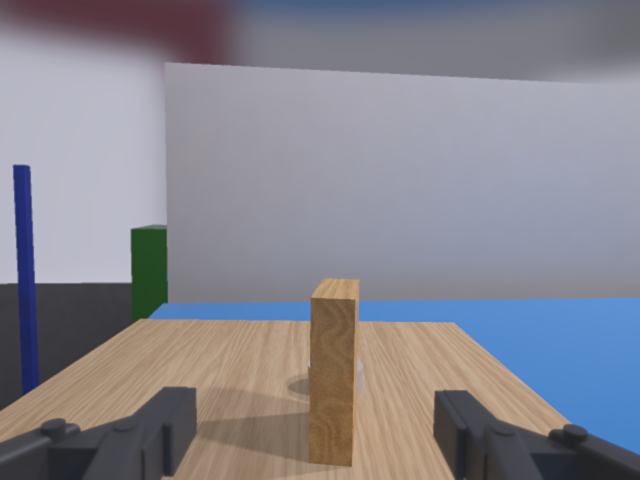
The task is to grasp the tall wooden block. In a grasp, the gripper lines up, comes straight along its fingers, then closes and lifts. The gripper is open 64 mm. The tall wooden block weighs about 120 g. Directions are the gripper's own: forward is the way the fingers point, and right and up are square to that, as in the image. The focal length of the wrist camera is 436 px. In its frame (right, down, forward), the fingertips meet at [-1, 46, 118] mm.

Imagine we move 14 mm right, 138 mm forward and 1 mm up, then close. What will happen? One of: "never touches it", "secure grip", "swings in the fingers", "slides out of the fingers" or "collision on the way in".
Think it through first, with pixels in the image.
Open fingertips: [286, 297] and [395, 298]
Their height above the table: 105 mm
Way in: clear.
Between the pads: nothing. They close 3 mm short of it.
Answer: never touches it
